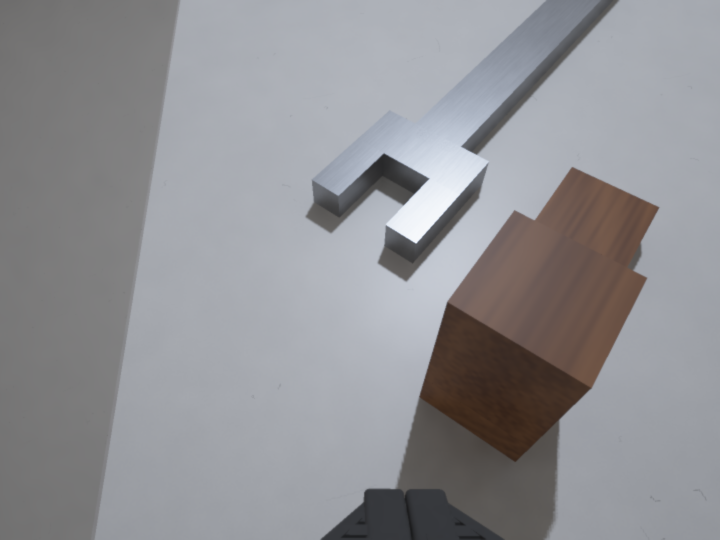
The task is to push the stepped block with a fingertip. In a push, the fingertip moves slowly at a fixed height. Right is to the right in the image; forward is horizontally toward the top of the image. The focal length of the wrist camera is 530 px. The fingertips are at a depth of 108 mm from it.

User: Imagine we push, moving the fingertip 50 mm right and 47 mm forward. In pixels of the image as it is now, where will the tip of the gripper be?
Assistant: (594, 322)

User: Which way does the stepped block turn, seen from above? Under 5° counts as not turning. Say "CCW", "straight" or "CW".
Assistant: CCW
